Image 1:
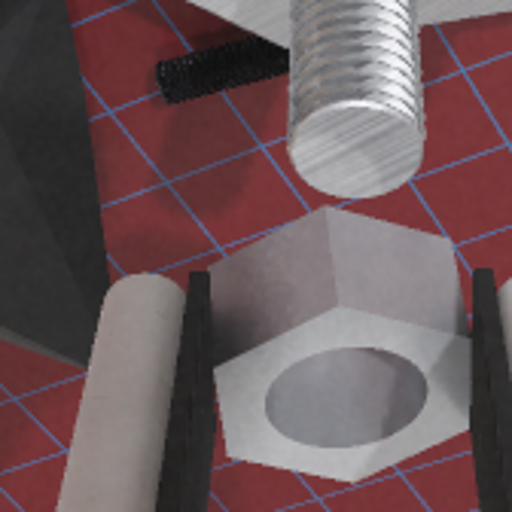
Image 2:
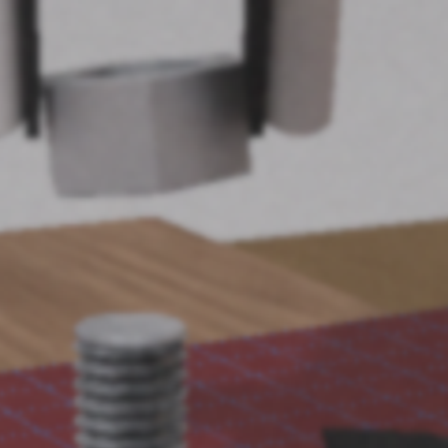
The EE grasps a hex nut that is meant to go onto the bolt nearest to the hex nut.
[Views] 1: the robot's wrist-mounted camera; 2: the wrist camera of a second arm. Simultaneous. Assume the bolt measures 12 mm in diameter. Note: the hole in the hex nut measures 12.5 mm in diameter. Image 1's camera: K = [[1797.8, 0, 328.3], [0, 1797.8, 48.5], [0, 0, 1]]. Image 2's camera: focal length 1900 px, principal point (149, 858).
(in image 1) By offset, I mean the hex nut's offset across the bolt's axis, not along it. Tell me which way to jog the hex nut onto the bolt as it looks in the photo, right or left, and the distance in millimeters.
Right, 2 millimeters
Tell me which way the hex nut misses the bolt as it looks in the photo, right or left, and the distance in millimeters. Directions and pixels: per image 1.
Left, 2 millimeters
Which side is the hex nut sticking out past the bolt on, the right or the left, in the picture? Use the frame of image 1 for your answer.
left
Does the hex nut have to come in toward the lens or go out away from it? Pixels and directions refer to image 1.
in
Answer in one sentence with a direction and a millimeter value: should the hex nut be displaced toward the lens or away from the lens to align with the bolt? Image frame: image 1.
It should be displaced 2 mm toward the lens.
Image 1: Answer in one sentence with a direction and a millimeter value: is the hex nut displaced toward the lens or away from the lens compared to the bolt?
It is displaced 2 mm away from the lens.
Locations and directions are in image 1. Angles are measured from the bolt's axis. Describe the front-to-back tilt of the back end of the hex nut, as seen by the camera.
Leaning away from the camera
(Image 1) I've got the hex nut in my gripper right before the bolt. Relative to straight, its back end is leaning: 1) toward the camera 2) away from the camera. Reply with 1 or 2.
2
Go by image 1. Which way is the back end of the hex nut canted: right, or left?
It's canted right.
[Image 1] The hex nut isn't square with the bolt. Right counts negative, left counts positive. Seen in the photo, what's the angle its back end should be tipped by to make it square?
5°
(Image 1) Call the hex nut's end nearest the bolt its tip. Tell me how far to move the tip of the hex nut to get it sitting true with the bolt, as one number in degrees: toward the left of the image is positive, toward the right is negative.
-5°
